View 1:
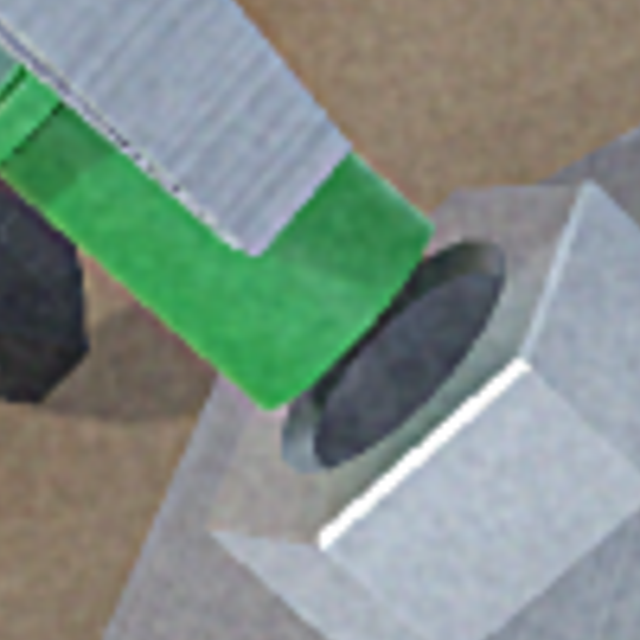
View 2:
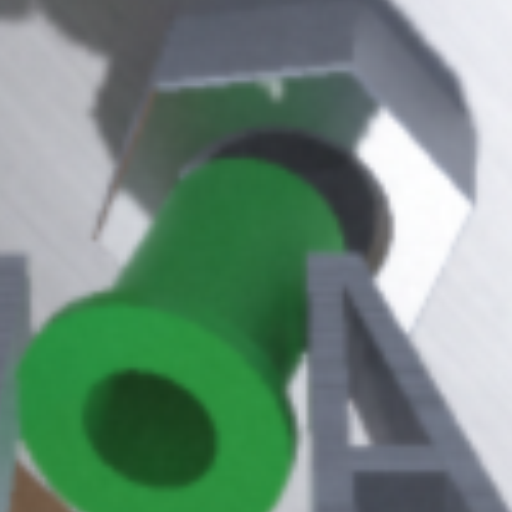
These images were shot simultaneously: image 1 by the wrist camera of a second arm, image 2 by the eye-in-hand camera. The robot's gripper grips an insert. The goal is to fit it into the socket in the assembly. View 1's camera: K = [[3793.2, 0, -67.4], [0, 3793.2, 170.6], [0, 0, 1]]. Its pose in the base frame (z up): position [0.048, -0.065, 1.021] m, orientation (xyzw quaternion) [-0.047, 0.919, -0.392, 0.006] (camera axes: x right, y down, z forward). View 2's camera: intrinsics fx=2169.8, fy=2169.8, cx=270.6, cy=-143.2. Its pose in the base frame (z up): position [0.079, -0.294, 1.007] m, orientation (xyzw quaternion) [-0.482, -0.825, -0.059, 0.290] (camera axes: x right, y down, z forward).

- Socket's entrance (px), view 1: (391, 354)
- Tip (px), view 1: (347, 317)
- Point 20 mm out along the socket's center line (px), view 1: (145, 123)
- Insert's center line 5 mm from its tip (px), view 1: (283, 259)
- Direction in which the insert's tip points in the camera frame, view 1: [0.75, 0.66, 0.06]
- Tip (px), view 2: (252, 241)
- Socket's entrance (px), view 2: (281, 223)
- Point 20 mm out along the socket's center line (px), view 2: (253, 386)
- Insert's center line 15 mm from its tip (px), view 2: (188, 357)
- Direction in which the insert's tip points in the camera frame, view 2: [0.29, -0.39, 0.88]
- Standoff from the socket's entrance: 2.8 mm
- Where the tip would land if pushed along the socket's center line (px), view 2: (256, 220)
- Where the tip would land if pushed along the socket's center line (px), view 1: (381, 348)
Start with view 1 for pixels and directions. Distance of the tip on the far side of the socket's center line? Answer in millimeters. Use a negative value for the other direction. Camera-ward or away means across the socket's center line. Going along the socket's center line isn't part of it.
1.9
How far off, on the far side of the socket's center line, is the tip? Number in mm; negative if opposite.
1.9
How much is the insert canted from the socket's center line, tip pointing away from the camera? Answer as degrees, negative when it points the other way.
-11
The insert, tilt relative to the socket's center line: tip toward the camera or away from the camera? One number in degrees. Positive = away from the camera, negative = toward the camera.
-11
